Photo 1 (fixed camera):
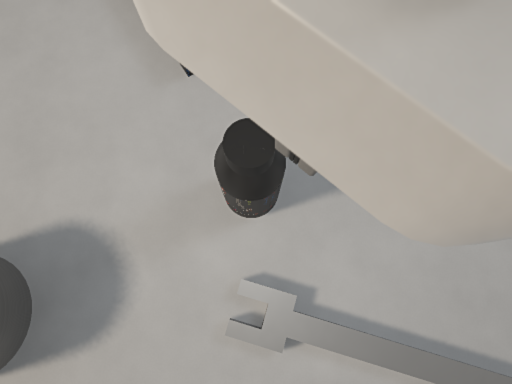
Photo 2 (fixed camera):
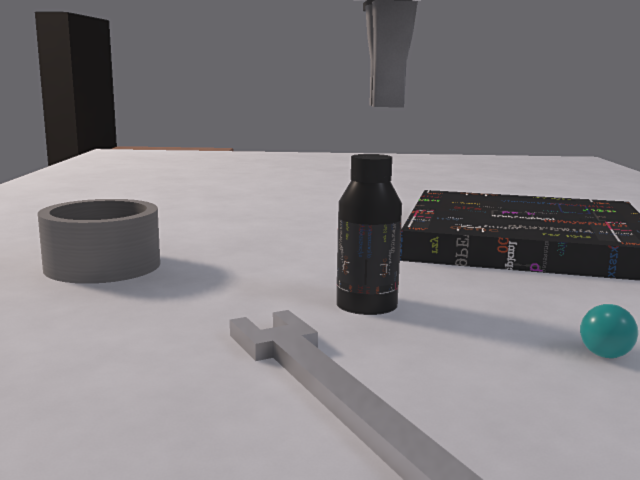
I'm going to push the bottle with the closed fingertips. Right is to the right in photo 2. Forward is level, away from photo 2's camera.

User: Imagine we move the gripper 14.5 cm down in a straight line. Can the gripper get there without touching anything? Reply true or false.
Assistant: false
